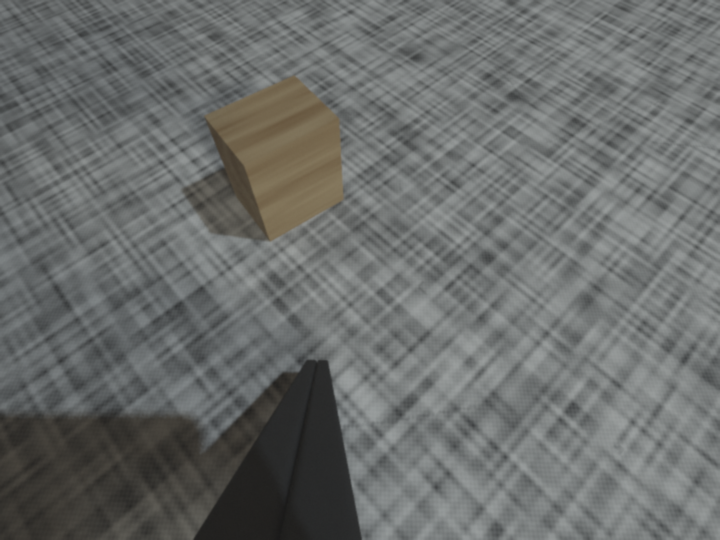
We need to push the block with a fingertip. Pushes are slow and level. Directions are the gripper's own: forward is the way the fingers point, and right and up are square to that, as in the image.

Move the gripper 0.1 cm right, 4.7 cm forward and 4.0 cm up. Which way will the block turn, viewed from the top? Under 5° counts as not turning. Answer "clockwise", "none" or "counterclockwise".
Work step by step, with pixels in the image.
The push goes from (318, 380) to (335, 178).
In the image, it goes mostly up.
The center of mass is at (281, 162). Projected to the push's height, it's at (286, 181).
The push's line passes right of the center of mass.
Pushing up, right of the center of mass, turns it counterclockwise.
Answer: counterclockwise

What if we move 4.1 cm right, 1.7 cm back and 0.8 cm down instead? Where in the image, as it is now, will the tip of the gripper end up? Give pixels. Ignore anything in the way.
(511, 464)

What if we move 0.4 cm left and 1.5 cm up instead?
(296, 322)

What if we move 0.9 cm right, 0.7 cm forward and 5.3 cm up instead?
(360, 139)

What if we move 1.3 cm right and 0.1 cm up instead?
(375, 375)
